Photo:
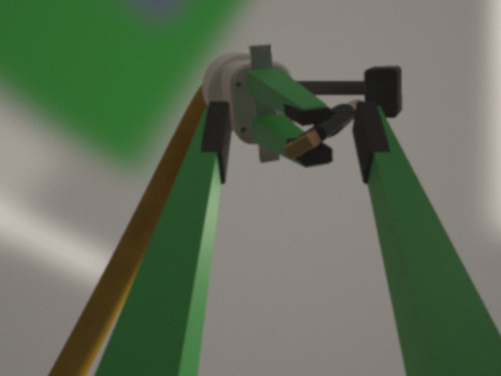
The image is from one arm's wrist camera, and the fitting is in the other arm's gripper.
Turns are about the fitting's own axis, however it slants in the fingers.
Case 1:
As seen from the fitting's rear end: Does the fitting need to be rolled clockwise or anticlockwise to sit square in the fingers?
Anticlockwise
